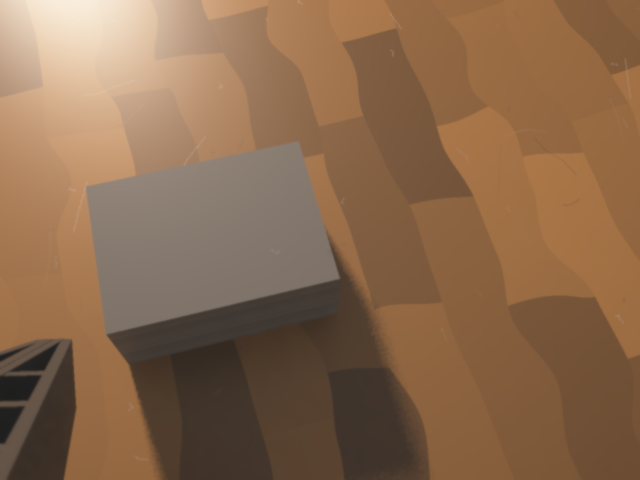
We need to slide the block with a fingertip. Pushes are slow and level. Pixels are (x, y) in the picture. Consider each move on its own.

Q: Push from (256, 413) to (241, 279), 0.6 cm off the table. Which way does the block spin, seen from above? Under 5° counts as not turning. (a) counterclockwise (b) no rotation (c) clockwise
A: a

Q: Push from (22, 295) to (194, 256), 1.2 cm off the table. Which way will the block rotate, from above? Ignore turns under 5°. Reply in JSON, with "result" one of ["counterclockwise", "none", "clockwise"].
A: {"result": "none"}

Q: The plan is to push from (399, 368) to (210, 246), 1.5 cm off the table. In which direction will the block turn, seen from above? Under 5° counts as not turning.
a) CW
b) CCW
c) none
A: b
